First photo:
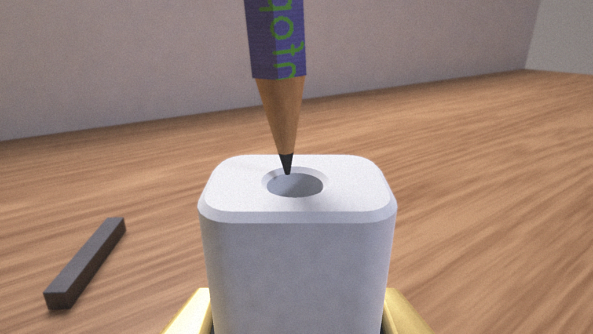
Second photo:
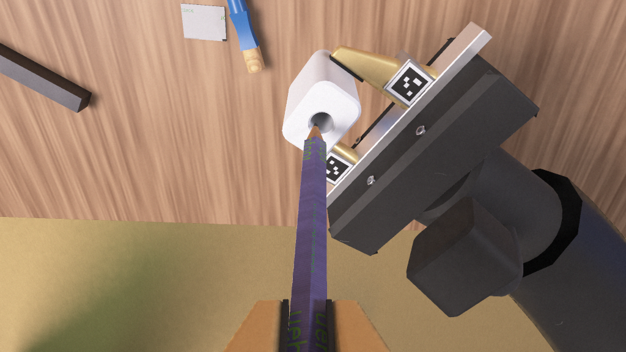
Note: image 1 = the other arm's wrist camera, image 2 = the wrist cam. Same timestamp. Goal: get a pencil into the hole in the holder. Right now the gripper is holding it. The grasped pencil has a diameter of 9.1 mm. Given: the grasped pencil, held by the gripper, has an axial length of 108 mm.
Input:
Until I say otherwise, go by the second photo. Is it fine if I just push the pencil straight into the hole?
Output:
No. Tilt the pencil's tail end 3° closer to the camera, pivoting on its leading end. Move the pencil 3 mm right. Then slide it straight in.
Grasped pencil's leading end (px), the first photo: [287, 173]
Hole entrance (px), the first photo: [295, 180]
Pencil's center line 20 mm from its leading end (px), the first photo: [278, 51]
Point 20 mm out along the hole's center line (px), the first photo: [294, 54]
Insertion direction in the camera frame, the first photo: [0.00, 0.91, 0.42]
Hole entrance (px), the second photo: [321, 124]
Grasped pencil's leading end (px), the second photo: [315, 123]
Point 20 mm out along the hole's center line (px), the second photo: [322, 149]
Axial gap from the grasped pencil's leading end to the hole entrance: 0 mm
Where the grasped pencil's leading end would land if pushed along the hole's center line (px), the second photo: [315, 123]
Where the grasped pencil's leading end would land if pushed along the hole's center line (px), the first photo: [287, 174]
